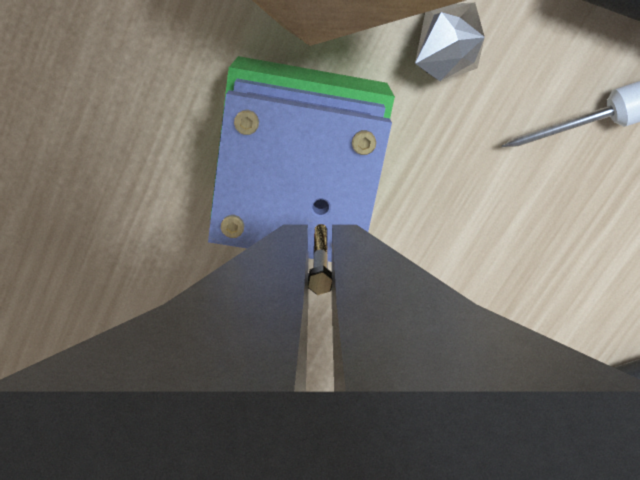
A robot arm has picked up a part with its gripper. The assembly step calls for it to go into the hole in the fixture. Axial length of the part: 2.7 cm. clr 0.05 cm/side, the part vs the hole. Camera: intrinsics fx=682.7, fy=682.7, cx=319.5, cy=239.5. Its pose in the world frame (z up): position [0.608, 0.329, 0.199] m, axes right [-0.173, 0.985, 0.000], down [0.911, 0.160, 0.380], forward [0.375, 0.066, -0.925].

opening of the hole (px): [320, 207]
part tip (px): [320, 229]
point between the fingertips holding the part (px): [320, 261]
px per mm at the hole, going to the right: 4.1
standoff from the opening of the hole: 12.8 mm
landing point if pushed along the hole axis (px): [320, 210]
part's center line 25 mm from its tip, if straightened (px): [321, 277]
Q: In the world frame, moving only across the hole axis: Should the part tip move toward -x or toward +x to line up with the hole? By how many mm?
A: -x, 0.6 mm
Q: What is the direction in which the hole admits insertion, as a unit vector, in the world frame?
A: [0.00, 0.00, -1.00]
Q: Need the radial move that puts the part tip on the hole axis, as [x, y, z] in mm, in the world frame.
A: [-0.6, -0.1, 0.0]
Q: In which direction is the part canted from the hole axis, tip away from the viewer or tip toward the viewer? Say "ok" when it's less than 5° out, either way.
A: ok
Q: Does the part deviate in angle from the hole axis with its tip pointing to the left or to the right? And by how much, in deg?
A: 0°
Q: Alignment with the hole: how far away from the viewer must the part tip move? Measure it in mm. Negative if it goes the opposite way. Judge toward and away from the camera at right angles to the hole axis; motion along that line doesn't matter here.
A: -0.6
